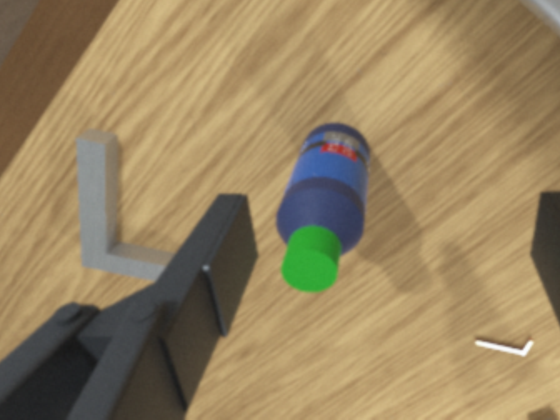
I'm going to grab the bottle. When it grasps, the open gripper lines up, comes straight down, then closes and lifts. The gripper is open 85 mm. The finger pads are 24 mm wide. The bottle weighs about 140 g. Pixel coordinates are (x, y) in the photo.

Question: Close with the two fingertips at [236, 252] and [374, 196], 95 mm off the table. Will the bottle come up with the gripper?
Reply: Yes.
